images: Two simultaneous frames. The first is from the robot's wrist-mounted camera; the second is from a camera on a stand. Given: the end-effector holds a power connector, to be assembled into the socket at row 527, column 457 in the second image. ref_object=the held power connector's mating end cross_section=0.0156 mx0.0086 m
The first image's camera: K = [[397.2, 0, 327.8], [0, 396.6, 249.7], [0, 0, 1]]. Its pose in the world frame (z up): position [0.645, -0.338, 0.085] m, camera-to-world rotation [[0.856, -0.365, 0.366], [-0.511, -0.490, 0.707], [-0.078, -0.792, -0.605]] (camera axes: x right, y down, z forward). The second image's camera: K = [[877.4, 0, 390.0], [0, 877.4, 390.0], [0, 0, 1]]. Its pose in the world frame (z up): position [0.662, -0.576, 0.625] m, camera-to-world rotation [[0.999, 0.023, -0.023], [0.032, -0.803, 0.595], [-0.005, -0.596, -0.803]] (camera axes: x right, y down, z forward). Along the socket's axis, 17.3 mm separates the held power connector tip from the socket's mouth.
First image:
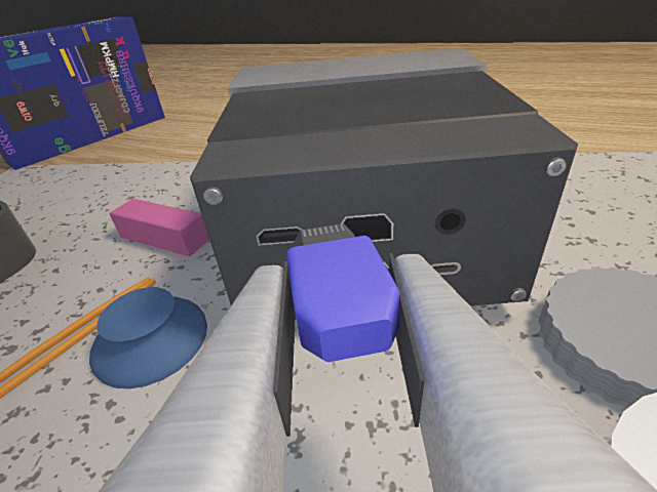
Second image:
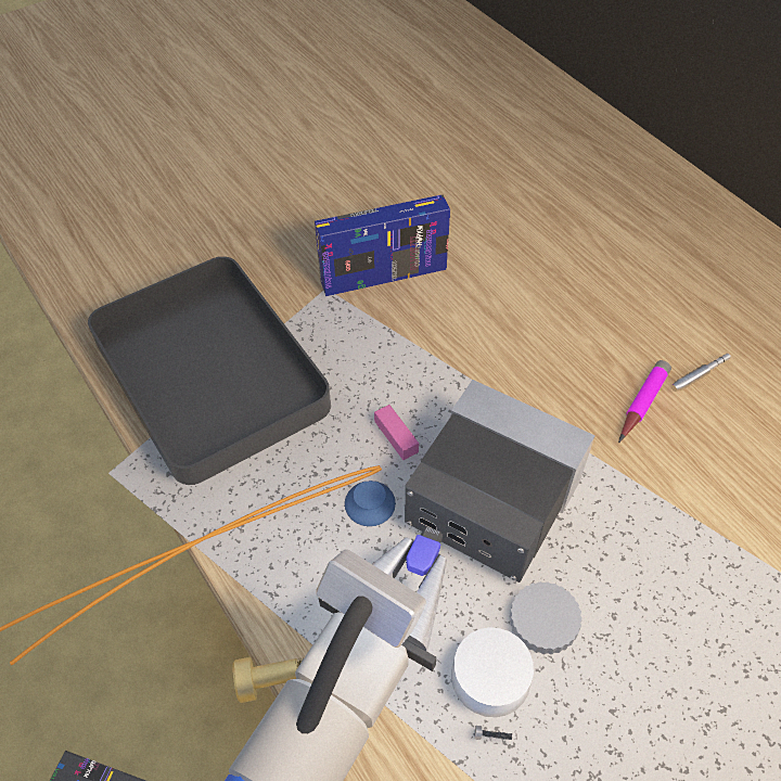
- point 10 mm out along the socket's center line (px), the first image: [369, 248]
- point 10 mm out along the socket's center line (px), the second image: [451, 537]

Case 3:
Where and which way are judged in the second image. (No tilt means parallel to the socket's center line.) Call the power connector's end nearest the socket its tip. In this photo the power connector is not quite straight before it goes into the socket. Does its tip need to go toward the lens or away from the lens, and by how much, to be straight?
Toward the lens, 8.5°

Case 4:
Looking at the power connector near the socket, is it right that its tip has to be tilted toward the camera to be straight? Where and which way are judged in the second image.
Yes
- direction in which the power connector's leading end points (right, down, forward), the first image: [-0.17, -0.49, 0.86]
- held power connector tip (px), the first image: [323, 241]
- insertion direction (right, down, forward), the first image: [-0.03, -0.61, 0.80]
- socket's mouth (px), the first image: [365, 228]
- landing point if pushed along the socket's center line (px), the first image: [322, 206]

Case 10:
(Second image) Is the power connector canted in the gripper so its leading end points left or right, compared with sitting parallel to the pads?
left

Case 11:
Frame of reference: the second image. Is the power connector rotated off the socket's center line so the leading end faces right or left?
left

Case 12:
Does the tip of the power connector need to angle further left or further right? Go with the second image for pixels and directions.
Further right
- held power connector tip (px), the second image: [433, 532]
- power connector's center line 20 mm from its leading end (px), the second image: [423, 552]

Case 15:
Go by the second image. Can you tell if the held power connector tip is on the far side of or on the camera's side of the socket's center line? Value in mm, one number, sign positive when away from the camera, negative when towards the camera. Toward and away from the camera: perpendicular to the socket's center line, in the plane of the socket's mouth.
-6.4

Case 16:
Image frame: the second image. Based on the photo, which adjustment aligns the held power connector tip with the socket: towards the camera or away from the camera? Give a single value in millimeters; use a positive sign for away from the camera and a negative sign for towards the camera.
6.4
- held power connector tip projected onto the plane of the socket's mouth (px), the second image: [444, 514]

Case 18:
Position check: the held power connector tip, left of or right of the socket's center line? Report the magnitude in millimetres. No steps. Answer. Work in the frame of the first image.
11.8 mm left

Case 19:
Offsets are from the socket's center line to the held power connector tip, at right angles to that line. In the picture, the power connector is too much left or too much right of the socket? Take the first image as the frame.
Too much left

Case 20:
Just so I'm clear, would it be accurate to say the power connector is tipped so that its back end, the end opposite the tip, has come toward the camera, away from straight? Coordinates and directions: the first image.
Yes

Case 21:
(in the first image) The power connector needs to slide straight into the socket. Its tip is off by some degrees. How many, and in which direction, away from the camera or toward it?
6.5 degrees, away from the camera.
